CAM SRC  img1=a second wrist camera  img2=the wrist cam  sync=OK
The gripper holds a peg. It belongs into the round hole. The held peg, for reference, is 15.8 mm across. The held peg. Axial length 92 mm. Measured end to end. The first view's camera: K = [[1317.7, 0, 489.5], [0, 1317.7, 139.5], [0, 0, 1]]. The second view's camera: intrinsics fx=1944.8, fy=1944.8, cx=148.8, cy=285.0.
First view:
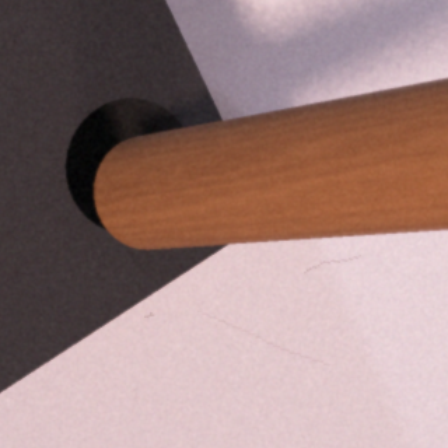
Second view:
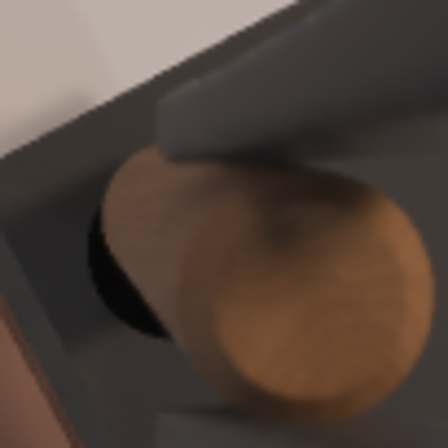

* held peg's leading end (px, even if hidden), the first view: (139, 193)
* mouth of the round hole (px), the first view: (132, 166)
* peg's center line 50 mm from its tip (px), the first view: (359, 165)
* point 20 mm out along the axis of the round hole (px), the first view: (196, 172)
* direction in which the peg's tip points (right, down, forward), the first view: [-0.69, 0.09, 0.72]
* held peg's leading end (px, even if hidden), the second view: (175, 215)
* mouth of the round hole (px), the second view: (175, 251)
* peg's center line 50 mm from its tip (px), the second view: (229, 249)
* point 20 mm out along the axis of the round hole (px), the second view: (210, 243)
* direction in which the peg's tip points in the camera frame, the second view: [-0.08, -0.09, 0.99]
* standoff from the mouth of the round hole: 0.0019 m
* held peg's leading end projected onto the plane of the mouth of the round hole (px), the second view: (172, 216)
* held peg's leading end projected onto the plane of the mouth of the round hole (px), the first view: (134, 192)
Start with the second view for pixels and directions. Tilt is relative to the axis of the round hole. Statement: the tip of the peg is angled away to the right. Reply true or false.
true
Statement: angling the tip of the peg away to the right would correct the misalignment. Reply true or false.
false
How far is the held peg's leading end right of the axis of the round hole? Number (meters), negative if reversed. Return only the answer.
-0.0004
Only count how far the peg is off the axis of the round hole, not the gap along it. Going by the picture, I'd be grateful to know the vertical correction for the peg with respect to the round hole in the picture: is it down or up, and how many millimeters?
Down, 3.8 mm
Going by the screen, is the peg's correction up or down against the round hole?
The correction is down on the screen.
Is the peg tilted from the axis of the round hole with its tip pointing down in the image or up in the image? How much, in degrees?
up, 7°
